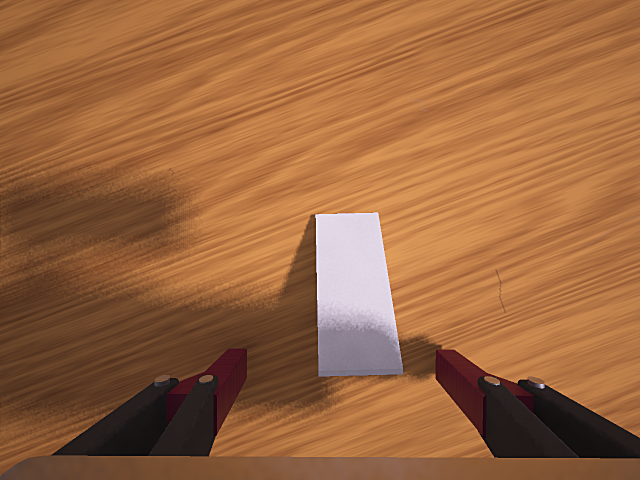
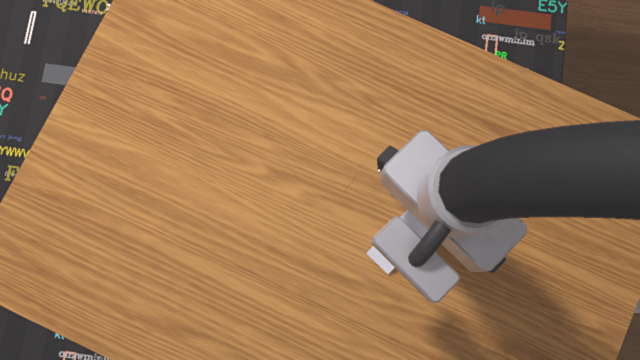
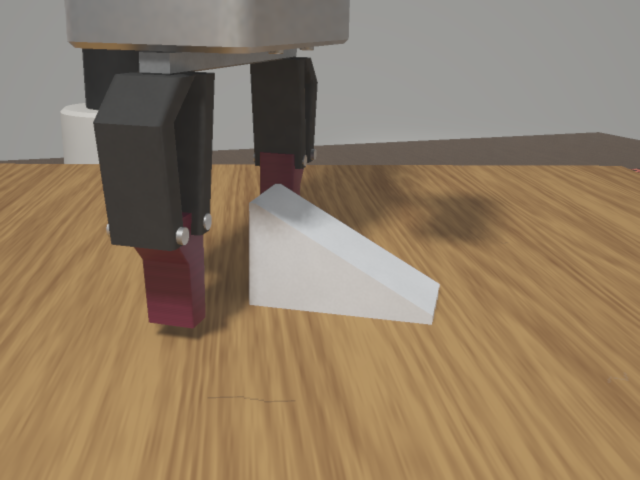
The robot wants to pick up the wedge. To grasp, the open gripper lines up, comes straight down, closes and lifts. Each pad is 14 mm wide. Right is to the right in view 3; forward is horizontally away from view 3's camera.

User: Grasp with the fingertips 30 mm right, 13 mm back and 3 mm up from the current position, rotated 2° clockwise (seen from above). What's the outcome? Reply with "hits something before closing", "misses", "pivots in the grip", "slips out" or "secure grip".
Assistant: secure grip
